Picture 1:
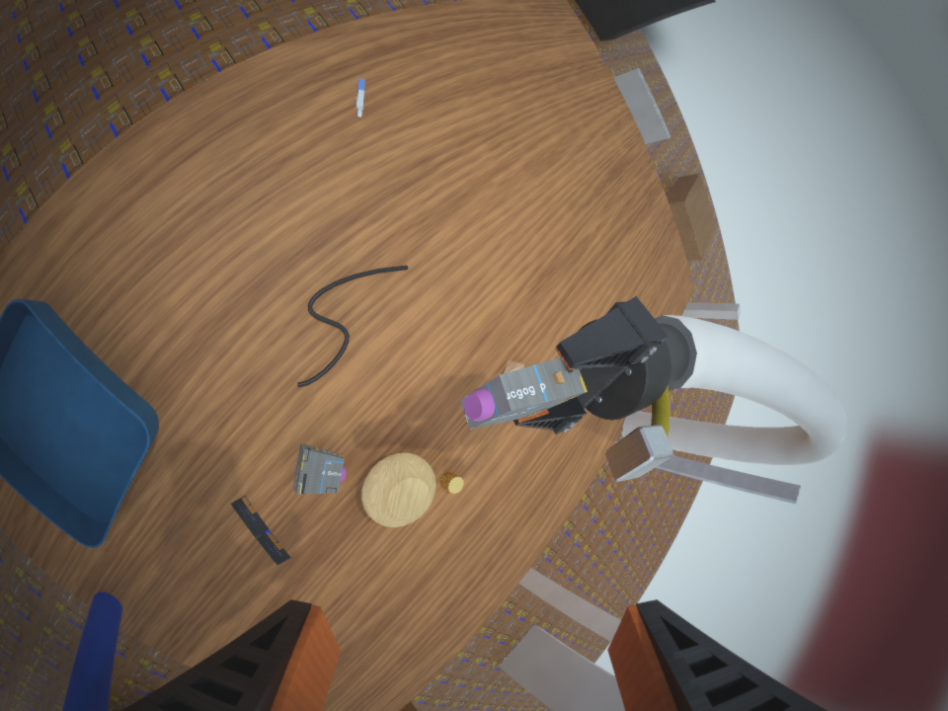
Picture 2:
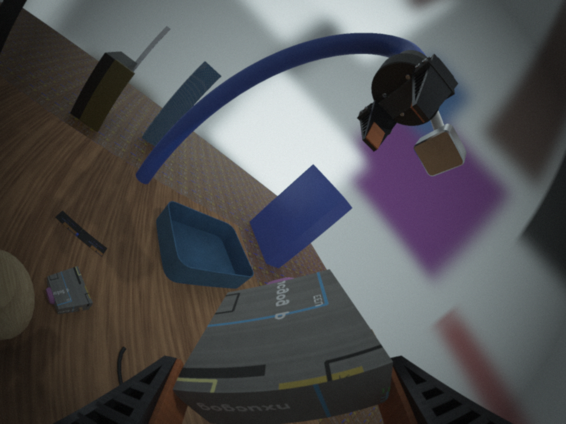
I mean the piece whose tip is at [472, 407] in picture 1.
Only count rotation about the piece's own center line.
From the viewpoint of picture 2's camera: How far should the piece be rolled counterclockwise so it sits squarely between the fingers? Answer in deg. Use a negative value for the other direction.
-16
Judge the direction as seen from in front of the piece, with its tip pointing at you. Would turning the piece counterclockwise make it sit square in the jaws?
Yes
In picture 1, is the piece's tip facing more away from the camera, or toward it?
Toward
